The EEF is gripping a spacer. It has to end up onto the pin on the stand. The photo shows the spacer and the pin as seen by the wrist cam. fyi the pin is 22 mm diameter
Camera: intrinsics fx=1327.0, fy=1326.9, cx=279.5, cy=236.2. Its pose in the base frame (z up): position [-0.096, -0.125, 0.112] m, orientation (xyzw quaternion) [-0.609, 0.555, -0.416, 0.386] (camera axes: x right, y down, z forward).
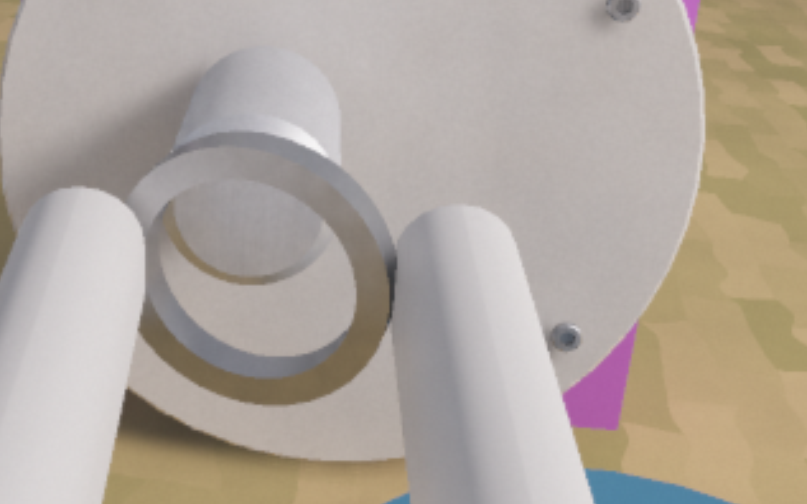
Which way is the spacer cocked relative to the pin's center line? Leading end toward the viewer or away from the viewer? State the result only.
toward

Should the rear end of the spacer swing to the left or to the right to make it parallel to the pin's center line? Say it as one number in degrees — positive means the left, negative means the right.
-14

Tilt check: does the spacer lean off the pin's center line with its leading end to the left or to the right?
right

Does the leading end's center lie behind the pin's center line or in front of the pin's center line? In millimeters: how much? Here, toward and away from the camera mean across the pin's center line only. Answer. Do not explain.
behind, 0.6 mm

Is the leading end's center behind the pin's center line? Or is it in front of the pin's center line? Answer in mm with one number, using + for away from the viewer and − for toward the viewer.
0.6

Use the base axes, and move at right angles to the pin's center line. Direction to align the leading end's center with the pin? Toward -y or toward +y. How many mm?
+y, 2.2 mm

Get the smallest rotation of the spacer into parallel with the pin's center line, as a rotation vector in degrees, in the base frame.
[0, 7, 15]

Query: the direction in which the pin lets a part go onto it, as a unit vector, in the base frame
[1.00, 0.00, 0.00]

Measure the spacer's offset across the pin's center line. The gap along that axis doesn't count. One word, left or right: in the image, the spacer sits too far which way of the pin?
right

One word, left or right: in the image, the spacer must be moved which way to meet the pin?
left

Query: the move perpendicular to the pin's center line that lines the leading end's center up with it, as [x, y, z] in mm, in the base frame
[0.0, 2.2, 0.7]

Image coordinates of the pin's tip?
(249, 207)

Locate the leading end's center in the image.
(260, 262)

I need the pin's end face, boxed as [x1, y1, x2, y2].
[174, 134, 324, 276]

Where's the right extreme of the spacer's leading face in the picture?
(396, 302)

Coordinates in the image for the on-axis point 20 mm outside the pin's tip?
(237, 271)

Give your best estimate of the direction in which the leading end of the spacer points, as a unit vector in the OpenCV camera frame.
[0.30, -0.44, 0.85]

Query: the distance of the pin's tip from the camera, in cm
15.8 cm

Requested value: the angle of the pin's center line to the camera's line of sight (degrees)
20°

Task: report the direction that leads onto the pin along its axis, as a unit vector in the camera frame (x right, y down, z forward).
[0.04, -0.36, 0.93]

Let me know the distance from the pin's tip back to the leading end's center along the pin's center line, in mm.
15.3 mm

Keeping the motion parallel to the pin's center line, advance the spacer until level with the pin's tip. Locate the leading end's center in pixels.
(267, 214)
